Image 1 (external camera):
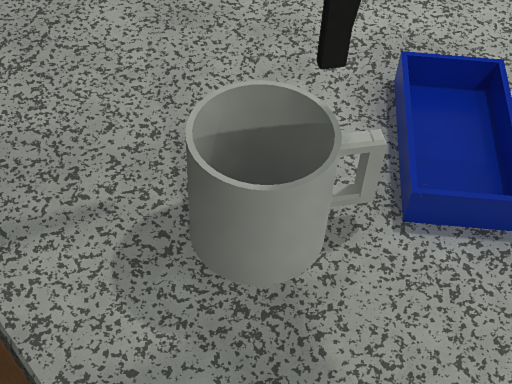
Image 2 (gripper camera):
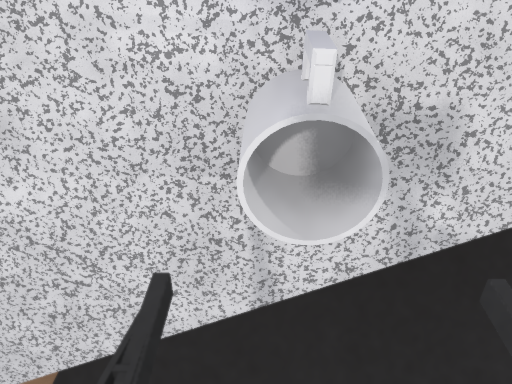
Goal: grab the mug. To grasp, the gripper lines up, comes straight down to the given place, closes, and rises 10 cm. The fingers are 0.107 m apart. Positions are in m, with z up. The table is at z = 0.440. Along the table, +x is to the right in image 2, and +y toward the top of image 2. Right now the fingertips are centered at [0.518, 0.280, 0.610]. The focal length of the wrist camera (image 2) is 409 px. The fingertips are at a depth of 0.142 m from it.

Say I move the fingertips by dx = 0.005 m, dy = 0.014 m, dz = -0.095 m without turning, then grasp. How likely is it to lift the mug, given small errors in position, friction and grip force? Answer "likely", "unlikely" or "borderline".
borderline

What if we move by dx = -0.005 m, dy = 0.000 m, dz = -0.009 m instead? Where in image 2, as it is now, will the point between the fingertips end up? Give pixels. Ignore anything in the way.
[307, 269]

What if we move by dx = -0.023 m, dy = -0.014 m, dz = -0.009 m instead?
[258, 293]

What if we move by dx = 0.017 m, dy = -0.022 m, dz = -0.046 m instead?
[346, 252]

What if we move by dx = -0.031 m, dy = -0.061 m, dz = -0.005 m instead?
[240, 379]
